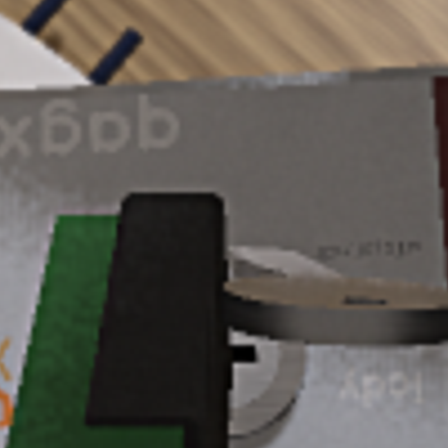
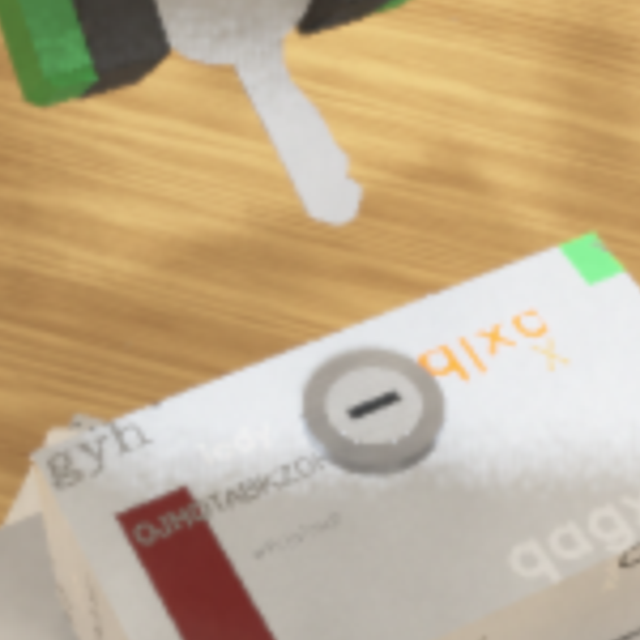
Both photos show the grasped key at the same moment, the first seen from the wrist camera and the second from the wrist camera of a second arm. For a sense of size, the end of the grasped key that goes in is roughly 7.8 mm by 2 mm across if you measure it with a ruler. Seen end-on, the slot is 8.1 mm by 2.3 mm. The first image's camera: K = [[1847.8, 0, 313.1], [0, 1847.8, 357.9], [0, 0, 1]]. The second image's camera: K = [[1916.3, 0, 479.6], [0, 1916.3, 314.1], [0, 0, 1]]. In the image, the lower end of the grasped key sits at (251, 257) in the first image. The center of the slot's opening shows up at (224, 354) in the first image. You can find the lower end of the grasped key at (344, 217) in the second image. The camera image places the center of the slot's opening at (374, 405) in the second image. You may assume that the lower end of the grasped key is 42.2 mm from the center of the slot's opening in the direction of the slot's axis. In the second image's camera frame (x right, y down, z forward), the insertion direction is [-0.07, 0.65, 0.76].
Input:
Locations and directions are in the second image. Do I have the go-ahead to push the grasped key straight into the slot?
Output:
Not yet. Tilt the grasped key's tail end 24 degrees right and 14 degrees to the near side, pivoting on its leading end. Turn it 3 degrees counterclockwise, as seen from its tail end. Shift the grasped key 4.6 mm right and 2.9 mm to the far side. Then slide it straight in.
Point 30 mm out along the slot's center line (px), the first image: (206, 293)
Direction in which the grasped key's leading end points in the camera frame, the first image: [-0.25, -0.17, 0.95]
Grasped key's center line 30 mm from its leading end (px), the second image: (245, 15)
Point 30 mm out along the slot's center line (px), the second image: (379, 265)
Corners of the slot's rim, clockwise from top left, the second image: (345, 409), (395, 389), (402, 400), (352, 421)
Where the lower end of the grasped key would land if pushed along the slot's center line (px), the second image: (341, 420)
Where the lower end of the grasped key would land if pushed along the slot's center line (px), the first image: (267, 349)
